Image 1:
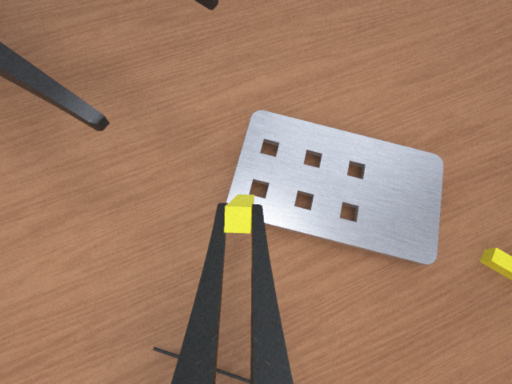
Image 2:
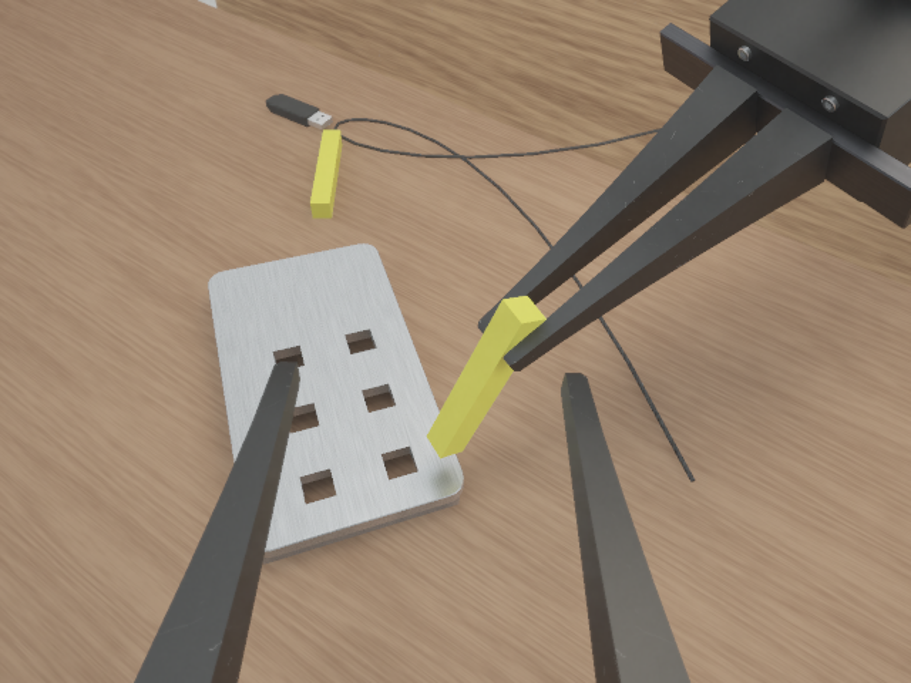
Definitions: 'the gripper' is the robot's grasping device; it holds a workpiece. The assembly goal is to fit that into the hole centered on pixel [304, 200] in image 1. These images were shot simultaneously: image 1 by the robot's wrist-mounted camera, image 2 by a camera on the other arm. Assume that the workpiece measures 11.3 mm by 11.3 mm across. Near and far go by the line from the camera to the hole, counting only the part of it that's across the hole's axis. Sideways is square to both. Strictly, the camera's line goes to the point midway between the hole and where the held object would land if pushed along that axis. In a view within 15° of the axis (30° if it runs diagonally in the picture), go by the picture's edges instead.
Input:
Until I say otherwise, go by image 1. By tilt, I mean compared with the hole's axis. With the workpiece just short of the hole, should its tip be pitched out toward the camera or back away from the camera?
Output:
Out toward the camera

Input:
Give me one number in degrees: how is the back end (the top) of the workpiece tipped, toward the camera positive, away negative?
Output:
+20.3°

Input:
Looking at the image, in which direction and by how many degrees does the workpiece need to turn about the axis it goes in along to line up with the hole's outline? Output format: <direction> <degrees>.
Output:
clockwise 12.7

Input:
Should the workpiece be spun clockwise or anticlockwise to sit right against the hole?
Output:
clockwise

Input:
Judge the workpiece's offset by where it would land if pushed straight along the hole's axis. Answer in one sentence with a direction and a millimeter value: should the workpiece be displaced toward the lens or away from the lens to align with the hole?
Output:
It should be displaced 25.0 mm away from the lens.

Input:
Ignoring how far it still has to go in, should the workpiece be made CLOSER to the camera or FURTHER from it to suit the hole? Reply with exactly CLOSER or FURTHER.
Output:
FURTHER

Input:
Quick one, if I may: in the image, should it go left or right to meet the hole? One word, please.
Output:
right

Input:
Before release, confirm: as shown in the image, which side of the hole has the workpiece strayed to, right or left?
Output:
Left
